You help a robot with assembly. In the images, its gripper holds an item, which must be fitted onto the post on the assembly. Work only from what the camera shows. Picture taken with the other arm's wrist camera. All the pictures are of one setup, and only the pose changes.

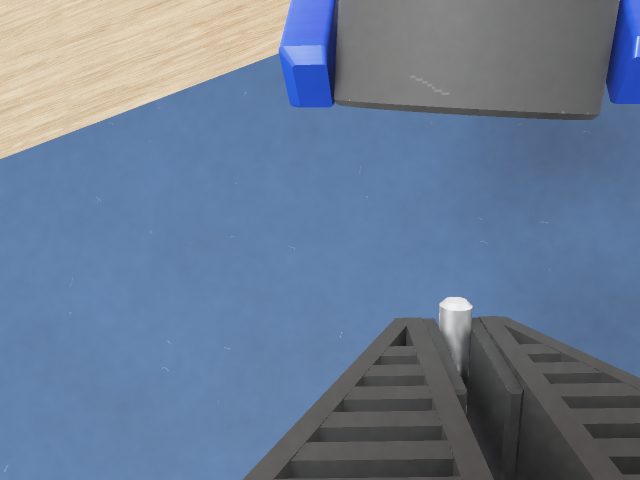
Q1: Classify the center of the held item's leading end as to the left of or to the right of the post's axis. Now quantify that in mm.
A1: Left, 0.8 mm
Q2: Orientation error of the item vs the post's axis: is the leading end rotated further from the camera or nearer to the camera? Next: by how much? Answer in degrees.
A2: Further, 0.4°
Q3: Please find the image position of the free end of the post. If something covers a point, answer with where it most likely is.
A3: [456, 300]
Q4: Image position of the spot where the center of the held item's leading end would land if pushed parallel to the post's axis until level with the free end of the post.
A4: [451, 302]
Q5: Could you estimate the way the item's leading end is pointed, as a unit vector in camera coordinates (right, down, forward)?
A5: [-0.05, 0.97, 0.25]

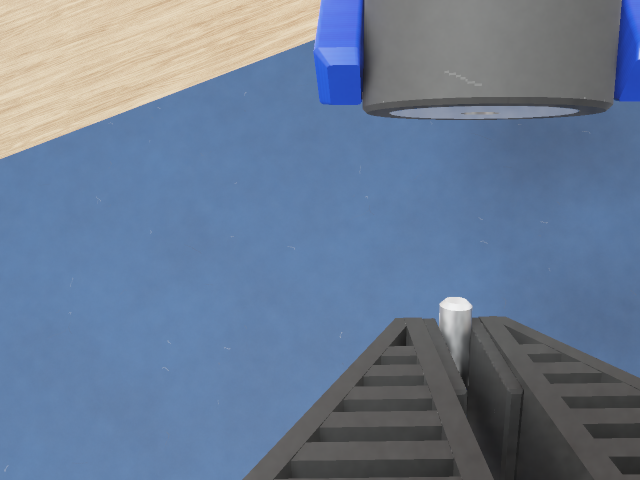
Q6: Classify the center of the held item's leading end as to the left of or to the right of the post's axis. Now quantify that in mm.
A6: Right, 2.4 mm
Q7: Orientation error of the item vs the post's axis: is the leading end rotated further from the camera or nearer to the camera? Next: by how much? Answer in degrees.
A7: Nearer, 4.8°
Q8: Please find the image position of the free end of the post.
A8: [456, 300]
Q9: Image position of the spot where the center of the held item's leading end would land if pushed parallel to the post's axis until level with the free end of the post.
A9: [471, 289]
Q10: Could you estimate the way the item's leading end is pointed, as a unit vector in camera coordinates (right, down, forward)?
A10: [-0.01, 0.99, 0.15]

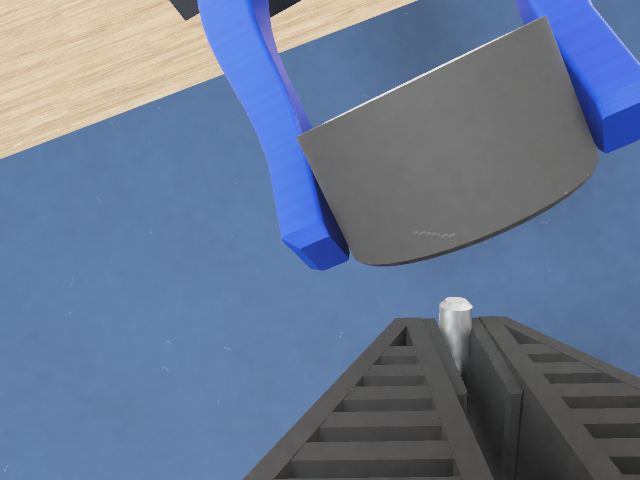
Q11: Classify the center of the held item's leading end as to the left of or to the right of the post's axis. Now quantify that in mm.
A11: Right, 1.3 mm
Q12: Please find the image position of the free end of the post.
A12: [456, 300]
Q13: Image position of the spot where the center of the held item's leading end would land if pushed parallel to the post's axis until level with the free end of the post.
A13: [463, 306]
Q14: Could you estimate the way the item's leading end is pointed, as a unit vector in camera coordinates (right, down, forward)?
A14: [0.43, 0.88, 0.19]

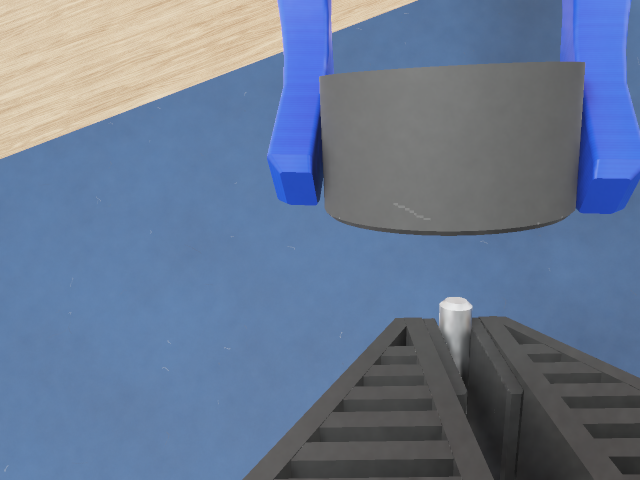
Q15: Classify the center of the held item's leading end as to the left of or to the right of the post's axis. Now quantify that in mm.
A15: Left, 2.5 mm
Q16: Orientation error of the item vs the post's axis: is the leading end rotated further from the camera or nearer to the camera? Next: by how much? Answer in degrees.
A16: Further, 1.3°
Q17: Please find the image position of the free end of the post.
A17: [456, 300]
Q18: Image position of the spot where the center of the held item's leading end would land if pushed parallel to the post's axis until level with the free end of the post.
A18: [441, 299]
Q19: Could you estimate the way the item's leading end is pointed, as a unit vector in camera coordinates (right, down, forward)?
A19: [0.04, 0.97, 0.25]

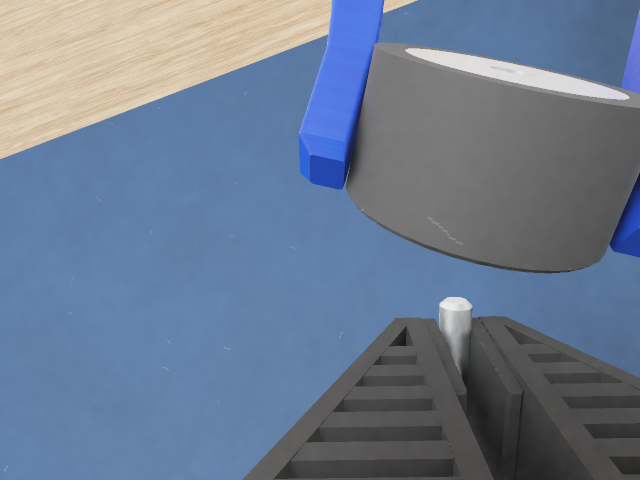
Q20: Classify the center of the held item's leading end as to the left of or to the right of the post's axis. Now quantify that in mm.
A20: Right, 1.4 mm
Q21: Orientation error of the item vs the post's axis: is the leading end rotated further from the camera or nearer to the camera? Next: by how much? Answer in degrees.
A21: Further, 8.1°
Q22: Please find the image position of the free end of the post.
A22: [456, 300]
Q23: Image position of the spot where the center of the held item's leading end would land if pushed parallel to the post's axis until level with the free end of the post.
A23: [464, 310]
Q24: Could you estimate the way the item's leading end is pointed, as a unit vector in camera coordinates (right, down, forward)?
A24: [-0.17, 0.90, 0.41]

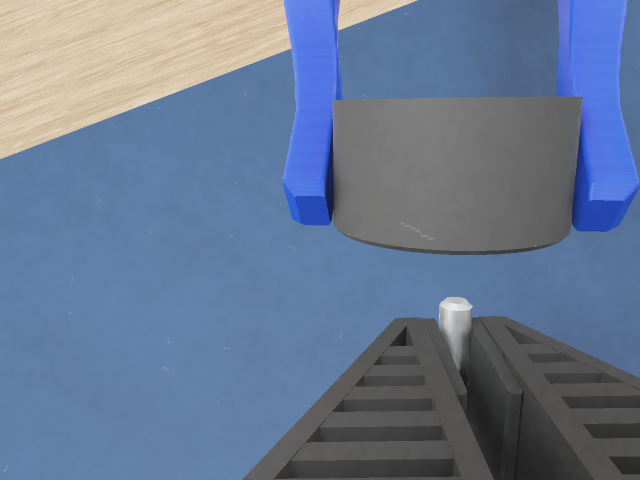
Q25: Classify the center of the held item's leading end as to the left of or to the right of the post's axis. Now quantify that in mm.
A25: Left, 2.1 mm
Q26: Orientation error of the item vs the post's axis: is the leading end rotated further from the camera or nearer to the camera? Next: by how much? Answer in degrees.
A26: 0.0°
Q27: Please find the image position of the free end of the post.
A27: [456, 300]
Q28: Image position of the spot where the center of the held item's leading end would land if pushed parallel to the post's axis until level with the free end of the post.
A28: [444, 290]
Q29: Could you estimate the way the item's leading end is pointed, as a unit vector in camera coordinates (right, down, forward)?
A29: [0.01, 0.97, 0.23]

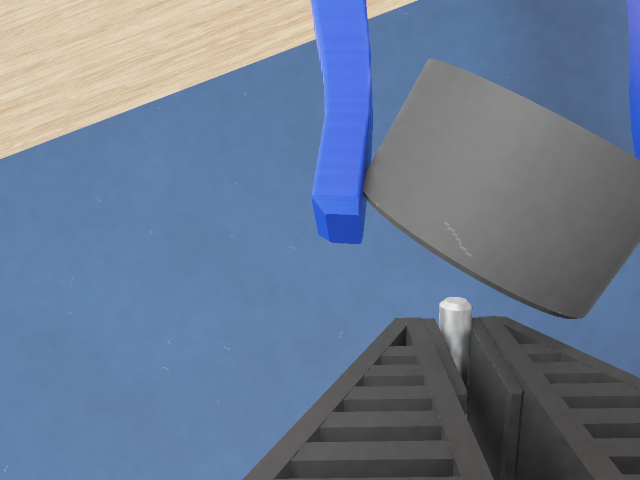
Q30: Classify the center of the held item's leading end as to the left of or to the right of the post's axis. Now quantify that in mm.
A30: Right, 1.3 mm
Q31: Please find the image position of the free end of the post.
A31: [456, 300]
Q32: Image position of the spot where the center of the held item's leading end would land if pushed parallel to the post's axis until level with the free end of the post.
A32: [464, 309]
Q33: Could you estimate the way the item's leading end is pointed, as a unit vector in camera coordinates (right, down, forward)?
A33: [-0.46, 0.84, 0.27]

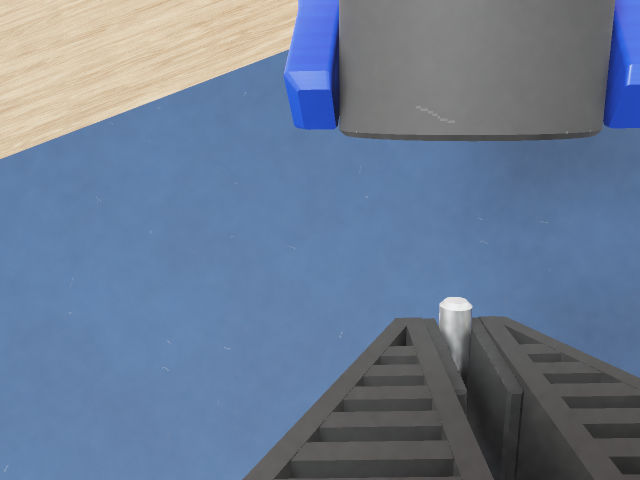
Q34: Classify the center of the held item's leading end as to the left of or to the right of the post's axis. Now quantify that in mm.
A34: 0.0 mm
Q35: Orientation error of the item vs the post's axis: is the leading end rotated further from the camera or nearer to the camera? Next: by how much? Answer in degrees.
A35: 0.0°
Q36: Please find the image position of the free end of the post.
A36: [456, 300]
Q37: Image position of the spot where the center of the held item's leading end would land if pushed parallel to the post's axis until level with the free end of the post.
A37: [456, 300]
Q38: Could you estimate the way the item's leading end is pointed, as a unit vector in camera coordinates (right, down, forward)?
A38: [0.01, 0.97, 0.23]
